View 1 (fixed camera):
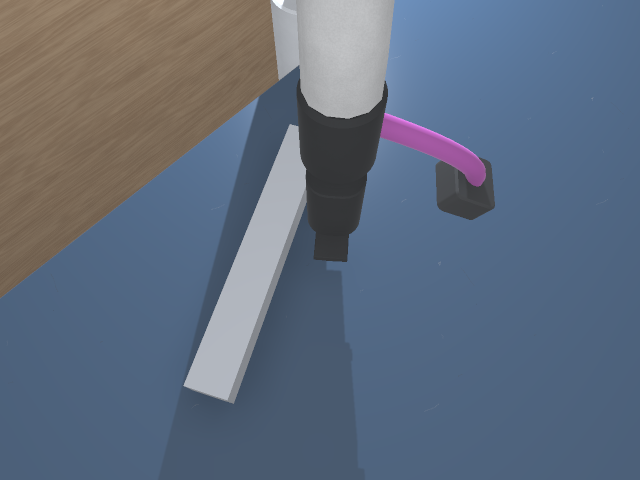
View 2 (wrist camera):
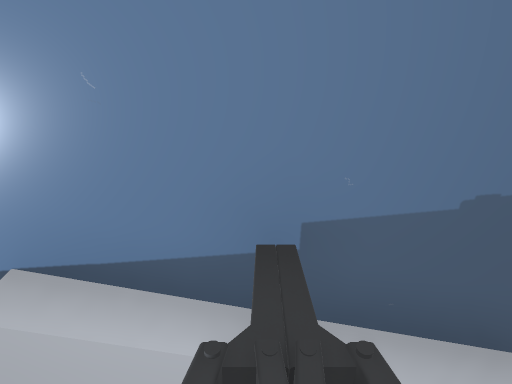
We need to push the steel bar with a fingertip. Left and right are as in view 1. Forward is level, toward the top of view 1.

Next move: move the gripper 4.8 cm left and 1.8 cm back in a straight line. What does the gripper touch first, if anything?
The steel bar
